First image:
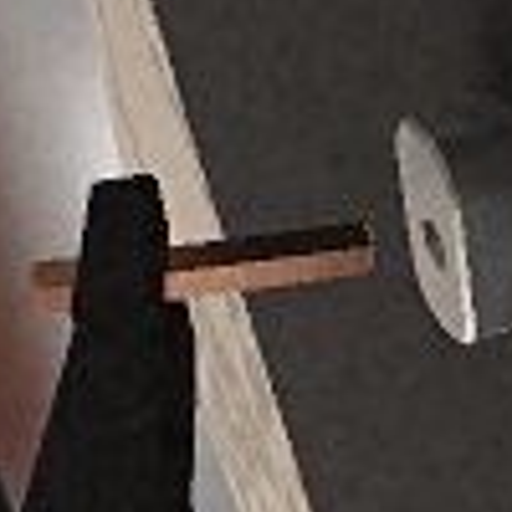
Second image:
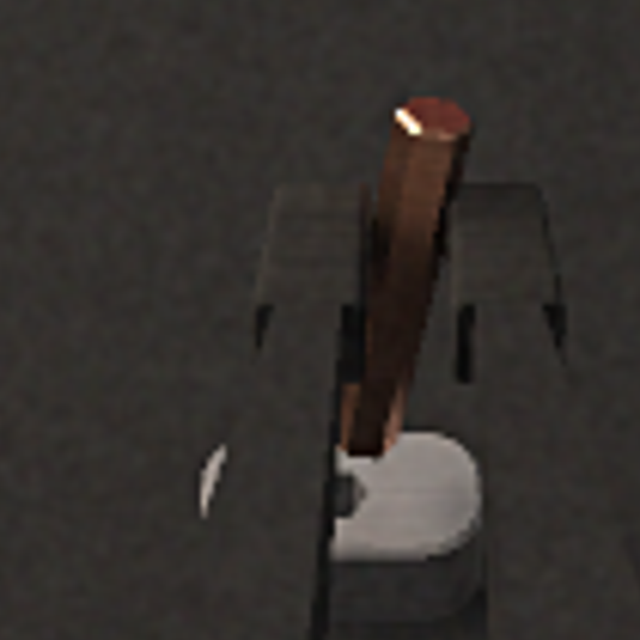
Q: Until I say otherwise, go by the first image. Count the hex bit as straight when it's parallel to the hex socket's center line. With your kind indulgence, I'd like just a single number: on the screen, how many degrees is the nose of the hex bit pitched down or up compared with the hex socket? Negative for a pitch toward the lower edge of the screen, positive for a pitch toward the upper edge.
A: -10°
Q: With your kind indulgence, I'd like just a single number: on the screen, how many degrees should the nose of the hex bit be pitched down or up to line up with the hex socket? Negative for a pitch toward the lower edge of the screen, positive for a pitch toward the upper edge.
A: +10°
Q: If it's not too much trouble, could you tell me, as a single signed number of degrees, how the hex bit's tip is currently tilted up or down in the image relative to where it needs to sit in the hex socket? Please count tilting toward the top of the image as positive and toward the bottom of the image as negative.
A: -10°
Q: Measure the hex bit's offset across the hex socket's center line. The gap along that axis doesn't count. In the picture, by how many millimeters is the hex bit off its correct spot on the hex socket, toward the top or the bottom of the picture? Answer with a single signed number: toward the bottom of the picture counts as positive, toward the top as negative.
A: -3.0 mm
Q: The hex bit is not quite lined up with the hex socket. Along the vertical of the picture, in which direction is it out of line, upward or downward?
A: Upward
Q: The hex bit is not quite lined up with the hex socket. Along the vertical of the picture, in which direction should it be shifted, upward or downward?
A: Downward
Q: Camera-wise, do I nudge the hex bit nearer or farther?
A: farther
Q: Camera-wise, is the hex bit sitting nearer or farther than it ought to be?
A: nearer
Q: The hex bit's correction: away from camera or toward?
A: Away from the camera.
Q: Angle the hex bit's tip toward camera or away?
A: toward
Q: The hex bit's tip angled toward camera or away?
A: away
